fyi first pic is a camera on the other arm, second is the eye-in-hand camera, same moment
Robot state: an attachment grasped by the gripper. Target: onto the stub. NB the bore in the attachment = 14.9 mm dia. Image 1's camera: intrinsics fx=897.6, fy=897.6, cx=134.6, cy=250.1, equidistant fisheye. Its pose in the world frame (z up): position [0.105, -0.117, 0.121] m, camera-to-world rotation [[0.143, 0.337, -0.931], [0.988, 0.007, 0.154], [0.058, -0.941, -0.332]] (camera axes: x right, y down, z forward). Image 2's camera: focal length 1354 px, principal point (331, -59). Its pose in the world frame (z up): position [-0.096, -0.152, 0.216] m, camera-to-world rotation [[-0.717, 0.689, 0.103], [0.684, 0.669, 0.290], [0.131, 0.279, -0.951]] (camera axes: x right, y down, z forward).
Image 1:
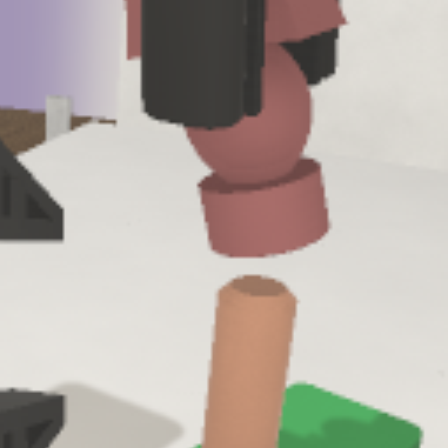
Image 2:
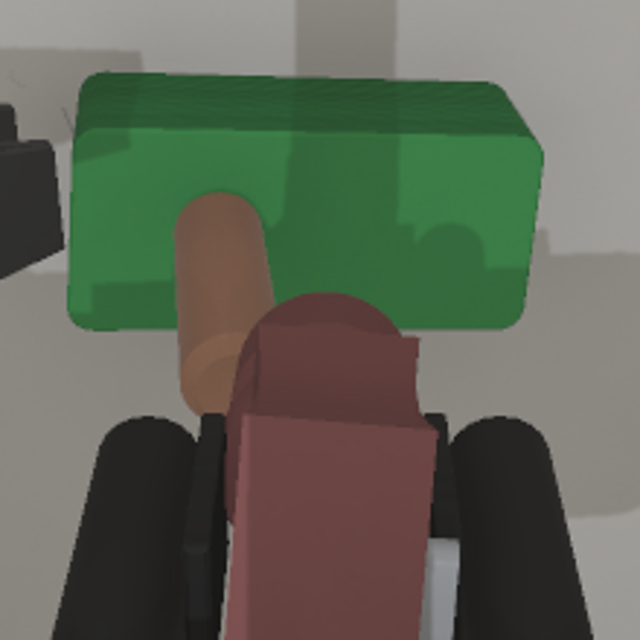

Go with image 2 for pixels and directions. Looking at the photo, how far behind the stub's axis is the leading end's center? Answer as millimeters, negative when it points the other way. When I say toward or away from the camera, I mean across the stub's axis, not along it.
-2.7
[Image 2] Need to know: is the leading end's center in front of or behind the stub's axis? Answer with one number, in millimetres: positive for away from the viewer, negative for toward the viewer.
-2.7
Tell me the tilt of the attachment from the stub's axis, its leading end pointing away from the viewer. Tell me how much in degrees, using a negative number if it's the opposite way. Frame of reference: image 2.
14
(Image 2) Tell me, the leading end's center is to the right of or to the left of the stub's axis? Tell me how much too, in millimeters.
11.3 mm right
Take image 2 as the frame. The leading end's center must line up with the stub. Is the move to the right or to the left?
Left
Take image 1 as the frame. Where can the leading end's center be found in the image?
(270, 236)
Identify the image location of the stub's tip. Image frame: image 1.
(258, 285)
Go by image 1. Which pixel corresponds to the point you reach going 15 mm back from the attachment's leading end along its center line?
(255, 156)
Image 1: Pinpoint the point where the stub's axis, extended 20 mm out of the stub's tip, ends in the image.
(271, 171)
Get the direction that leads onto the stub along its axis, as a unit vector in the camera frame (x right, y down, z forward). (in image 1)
[-0.06, 0.94, 0.33]
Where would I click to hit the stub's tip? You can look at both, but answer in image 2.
(234, 388)
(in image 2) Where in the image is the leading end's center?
(324, 378)
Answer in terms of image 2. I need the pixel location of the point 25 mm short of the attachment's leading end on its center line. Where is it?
(323, 466)
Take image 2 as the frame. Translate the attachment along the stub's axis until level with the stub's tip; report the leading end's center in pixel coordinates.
(319, 353)
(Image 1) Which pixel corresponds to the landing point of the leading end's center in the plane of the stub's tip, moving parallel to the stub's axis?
(266, 263)
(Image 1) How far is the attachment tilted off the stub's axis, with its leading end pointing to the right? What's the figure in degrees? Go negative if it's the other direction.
15
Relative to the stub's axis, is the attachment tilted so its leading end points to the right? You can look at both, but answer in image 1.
Yes
